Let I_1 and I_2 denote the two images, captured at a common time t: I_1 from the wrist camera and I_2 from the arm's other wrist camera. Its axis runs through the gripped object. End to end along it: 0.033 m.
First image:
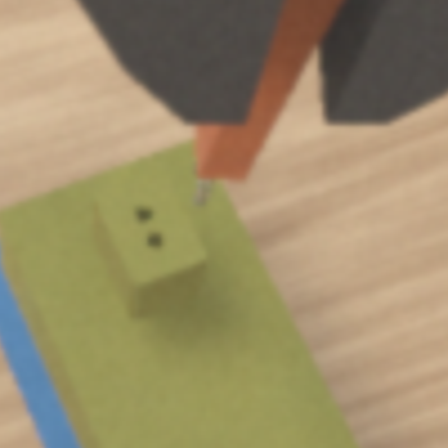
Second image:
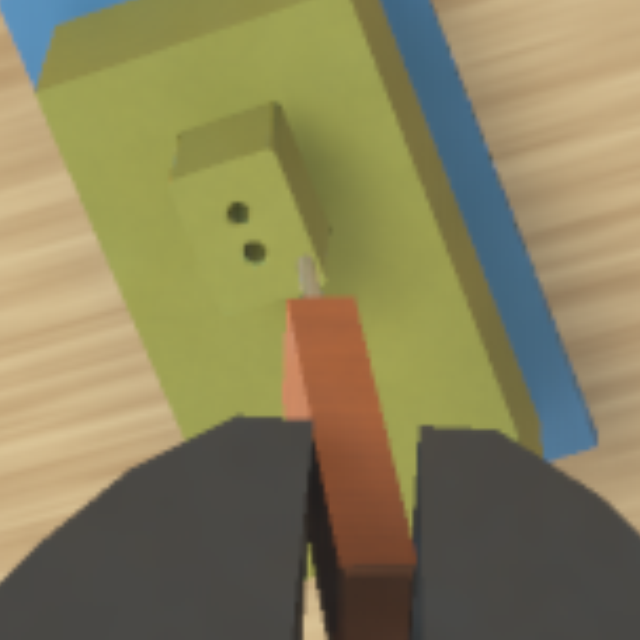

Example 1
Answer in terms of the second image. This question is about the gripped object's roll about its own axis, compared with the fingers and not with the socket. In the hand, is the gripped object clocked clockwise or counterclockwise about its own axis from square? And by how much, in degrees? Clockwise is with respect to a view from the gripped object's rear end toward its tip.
0 degrees

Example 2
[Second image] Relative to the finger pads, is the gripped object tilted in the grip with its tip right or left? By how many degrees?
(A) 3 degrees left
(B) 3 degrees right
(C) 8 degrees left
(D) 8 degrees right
C

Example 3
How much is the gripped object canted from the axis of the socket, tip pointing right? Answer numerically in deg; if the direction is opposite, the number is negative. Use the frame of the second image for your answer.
-8

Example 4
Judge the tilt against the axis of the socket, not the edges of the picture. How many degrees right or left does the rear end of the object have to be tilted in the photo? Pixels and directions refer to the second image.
8° left.

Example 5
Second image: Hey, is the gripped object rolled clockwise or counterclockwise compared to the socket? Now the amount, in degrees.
clockwise, 23 degrees

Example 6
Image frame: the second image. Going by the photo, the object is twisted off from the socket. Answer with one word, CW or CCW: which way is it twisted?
CW

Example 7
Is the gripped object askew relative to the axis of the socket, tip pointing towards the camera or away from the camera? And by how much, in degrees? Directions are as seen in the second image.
towards, 2 degrees

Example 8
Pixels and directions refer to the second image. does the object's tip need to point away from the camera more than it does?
yes
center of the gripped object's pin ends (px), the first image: (198, 185)
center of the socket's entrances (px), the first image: (149, 226)
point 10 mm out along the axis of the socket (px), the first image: (155, 166)
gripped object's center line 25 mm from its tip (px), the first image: (281, 12)
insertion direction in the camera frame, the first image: [0.00, 0.43, 0.90]
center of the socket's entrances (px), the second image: (247, 233)
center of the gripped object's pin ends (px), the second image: (304, 284)
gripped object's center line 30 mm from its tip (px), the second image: (368, 588)
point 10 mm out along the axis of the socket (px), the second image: (236, 310)
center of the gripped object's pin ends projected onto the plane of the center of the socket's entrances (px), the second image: (309, 234)
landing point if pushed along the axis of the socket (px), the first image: (193, 224)

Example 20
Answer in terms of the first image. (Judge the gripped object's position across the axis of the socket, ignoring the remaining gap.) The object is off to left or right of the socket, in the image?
Right
